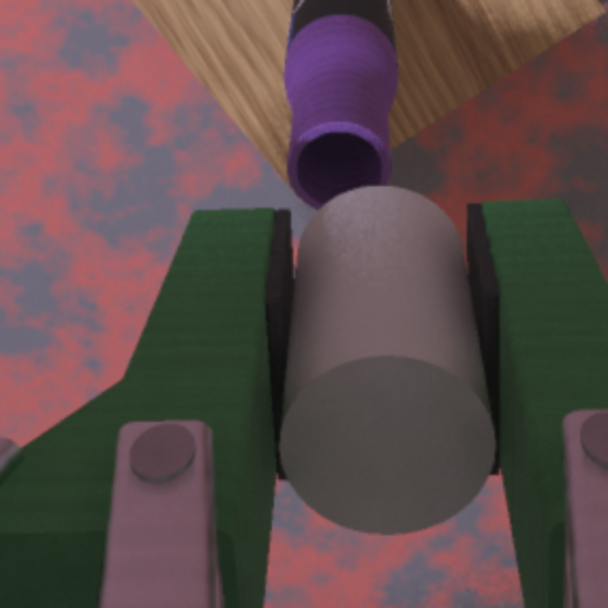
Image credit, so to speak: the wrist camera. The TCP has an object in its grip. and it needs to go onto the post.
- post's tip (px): (339, 169)
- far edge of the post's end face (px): (340, 215)
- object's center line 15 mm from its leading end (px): (383, 357)
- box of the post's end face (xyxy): [286, 122, 391, 215]
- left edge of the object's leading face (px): (297, 259)
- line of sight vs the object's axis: 36°
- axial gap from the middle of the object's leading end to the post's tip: 18.1 mm
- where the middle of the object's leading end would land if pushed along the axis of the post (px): (376, 166)
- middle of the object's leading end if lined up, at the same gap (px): (337, 262)

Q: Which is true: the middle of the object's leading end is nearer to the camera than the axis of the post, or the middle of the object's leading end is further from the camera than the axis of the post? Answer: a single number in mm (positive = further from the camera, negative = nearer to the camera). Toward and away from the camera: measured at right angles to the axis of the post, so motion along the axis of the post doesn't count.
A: -0.4

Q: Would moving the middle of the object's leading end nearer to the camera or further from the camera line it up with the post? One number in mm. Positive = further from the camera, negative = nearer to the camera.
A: +0.4
